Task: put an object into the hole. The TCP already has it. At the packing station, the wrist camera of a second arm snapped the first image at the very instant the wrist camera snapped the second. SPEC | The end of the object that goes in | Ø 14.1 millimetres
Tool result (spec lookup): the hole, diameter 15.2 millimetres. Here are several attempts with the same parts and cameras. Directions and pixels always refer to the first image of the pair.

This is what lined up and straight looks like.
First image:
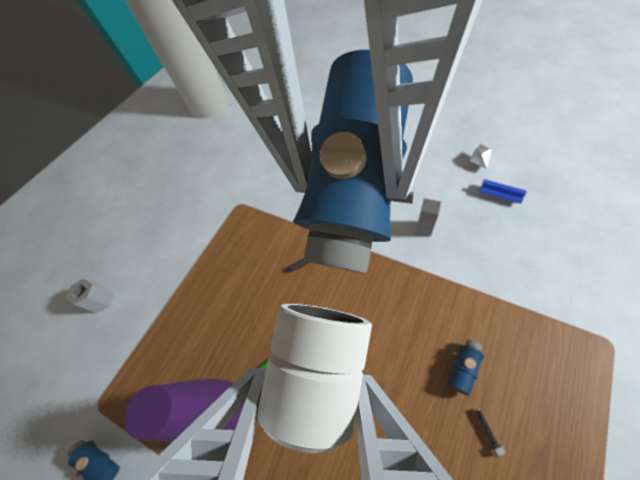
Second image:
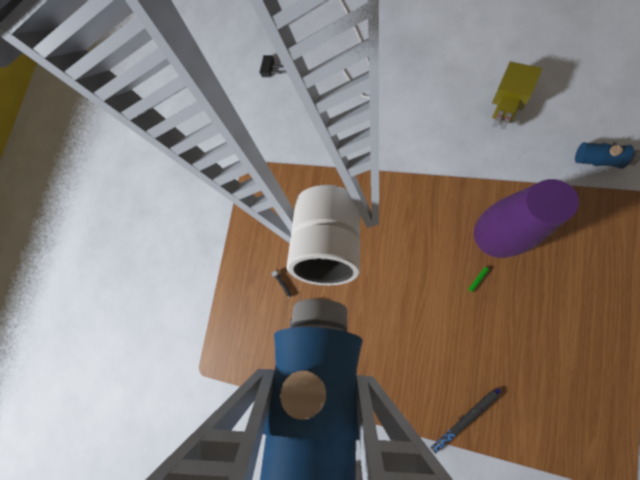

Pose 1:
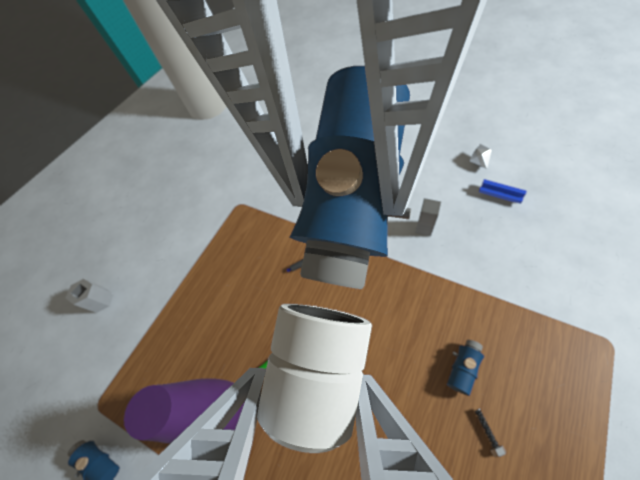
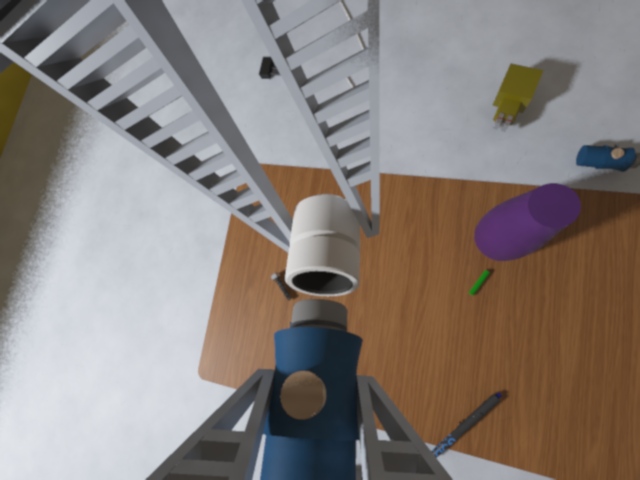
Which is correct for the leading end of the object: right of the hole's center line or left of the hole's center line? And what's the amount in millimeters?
0 mm
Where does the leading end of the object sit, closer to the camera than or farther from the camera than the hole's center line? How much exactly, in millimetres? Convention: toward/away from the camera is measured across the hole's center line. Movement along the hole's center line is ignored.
0 mm
